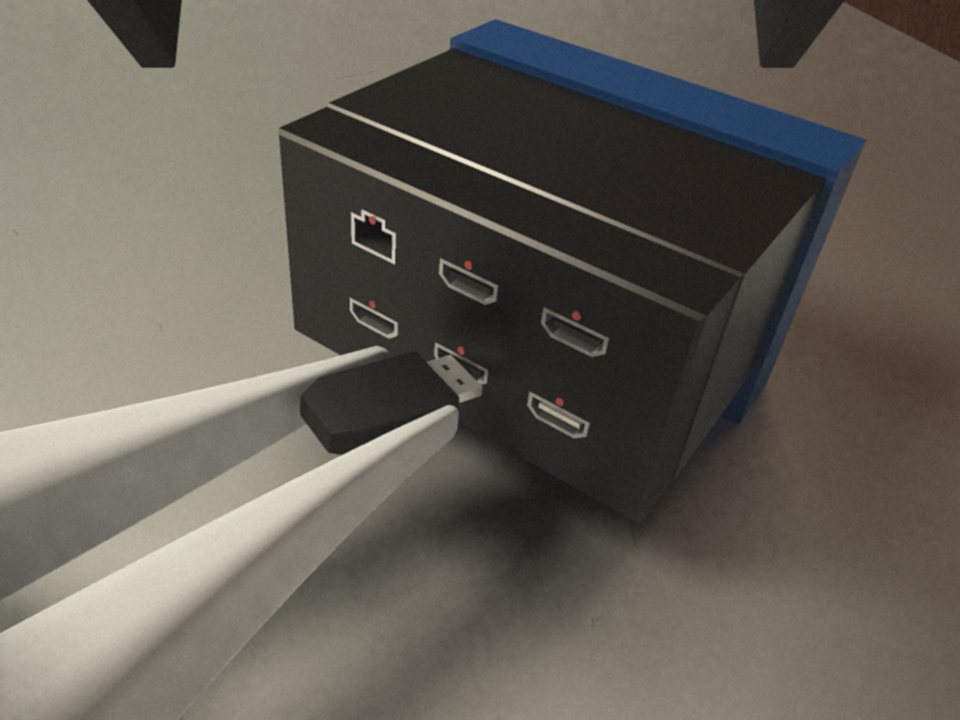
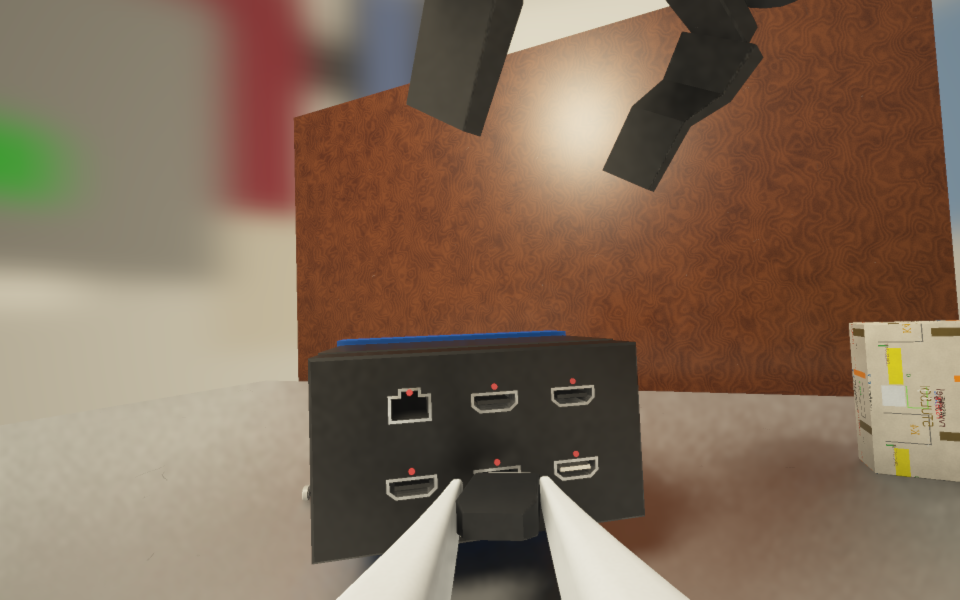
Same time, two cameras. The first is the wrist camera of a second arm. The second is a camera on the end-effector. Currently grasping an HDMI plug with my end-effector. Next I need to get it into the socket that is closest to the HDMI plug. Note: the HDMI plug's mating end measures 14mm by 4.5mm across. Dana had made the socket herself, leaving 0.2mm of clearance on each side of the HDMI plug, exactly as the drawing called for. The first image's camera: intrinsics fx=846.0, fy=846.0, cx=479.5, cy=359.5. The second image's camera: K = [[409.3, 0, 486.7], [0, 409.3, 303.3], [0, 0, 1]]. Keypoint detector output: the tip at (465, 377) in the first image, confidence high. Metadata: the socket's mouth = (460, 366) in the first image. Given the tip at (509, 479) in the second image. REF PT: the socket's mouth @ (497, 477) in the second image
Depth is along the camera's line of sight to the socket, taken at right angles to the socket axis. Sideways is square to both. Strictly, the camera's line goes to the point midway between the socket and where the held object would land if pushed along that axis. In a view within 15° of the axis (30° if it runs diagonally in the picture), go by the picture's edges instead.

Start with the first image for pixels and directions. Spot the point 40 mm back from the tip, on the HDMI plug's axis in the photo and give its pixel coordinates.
(318, 422)
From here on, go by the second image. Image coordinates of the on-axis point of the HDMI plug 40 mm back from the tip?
(493, 525)
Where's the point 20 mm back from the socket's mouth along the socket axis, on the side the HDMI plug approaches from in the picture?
(513, 503)
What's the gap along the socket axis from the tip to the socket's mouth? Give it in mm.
2.7 mm
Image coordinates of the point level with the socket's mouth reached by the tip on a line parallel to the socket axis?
(508, 476)
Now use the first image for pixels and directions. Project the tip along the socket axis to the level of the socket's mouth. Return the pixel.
(472, 372)
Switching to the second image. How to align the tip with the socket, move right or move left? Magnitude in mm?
Left, 3.6 mm
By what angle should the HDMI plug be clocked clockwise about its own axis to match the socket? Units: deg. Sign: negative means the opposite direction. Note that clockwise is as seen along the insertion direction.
0
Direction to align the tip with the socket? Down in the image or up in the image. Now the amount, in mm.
Down, 0.3 mm
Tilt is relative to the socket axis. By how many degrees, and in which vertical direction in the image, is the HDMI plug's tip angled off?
6° down
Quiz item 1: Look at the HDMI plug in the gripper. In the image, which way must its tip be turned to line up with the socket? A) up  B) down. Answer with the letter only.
A
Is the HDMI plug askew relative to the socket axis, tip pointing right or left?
Right
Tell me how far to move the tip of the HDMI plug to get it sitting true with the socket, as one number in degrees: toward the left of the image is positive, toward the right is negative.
20°
